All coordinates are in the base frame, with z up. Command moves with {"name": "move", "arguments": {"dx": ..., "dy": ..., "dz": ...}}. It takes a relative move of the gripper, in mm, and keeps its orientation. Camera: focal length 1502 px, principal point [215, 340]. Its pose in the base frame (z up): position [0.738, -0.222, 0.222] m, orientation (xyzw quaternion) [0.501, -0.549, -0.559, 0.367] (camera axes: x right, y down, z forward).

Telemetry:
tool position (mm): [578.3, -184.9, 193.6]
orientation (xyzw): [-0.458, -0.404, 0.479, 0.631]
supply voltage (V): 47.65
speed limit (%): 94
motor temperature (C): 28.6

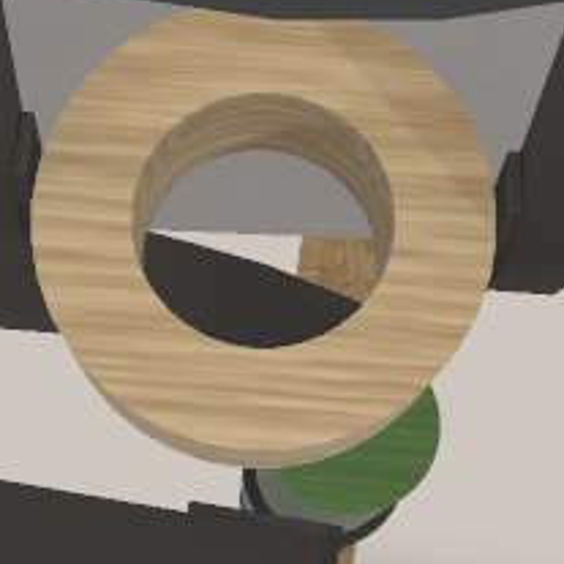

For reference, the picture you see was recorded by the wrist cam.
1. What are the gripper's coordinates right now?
[578.3, -184.9, 193.6]
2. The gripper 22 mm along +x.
{"name": "move", "arguments": {"dx": 22.0, "dy": 0.0, "dz": 0.0}}
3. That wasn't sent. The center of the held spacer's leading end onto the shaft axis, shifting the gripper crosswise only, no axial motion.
{"name": "move", "arguments": {"dx": -1.8, "dy": -13.2, "dz": 15.6}}
